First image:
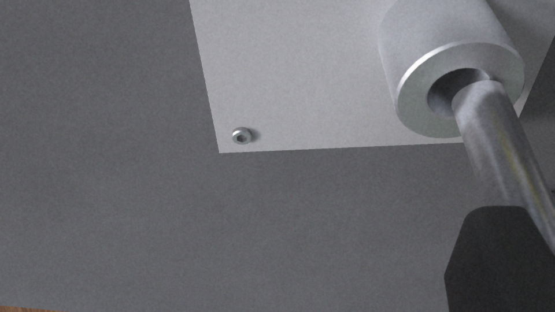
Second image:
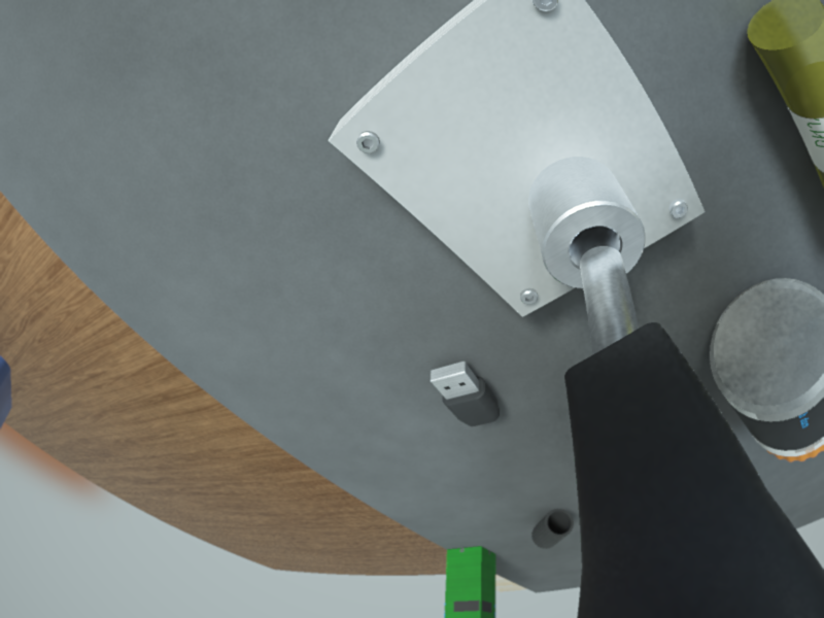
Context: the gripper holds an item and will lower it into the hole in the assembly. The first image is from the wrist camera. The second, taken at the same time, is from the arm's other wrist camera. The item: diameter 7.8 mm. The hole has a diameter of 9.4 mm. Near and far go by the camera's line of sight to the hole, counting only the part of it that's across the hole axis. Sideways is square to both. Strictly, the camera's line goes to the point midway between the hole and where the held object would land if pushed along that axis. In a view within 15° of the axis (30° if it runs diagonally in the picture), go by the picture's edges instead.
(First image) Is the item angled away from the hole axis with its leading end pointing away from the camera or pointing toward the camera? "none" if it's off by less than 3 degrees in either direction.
Toward

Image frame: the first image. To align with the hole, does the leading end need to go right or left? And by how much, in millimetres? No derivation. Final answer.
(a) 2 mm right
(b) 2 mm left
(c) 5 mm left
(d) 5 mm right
b

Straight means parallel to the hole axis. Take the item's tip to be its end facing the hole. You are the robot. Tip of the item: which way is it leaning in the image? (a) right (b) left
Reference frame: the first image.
a

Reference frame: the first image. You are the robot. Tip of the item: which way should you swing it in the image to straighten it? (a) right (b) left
b

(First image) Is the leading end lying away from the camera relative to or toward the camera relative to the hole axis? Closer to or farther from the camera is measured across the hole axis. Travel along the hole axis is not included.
Away

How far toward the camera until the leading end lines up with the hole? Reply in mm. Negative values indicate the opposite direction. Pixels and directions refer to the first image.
2
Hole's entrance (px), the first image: [459, 94]
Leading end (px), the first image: [478, 99]
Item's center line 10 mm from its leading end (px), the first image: [499, 152]
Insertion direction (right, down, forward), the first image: [-0.01, -0.73, 0.68]
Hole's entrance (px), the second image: [595, 249]
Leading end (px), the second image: [601, 262]
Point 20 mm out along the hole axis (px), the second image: [627, 337]
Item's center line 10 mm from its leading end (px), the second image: [609, 306]
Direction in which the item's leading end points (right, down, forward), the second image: [0.14, -0.77, 0.63]
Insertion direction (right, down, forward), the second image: [0.07, -0.71, 0.70]
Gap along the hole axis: 1 mm
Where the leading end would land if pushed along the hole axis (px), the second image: [600, 260]
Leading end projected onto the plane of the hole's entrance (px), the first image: [477, 96]

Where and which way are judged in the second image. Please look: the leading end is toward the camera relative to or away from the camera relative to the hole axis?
Away

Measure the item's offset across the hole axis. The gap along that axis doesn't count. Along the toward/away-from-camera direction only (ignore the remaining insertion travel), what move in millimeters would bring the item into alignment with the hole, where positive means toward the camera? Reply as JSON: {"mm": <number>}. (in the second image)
{"mm": 3}
